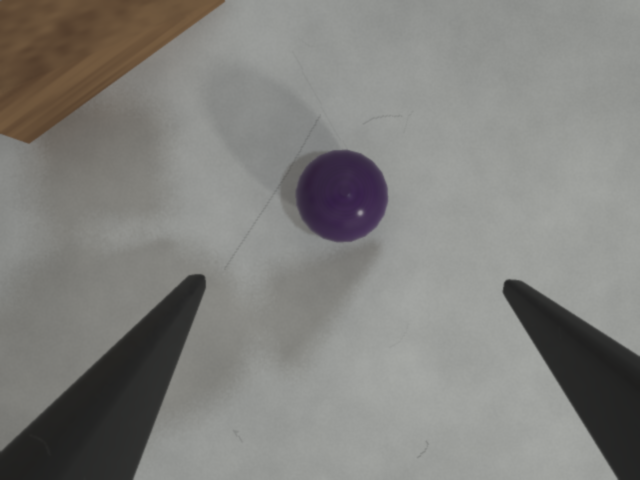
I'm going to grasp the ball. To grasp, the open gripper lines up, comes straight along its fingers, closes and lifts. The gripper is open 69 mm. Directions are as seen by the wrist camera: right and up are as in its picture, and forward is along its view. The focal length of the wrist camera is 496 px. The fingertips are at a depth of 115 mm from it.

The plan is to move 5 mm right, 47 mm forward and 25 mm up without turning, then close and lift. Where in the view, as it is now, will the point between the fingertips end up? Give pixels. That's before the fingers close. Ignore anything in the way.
(361, 196)

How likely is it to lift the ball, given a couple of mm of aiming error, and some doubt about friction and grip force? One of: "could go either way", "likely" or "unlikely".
could go either way

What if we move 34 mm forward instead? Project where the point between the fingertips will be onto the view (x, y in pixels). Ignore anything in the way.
(347, 274)

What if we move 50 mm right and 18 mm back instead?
(616, 293)

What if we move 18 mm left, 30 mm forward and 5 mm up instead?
(285, 257)
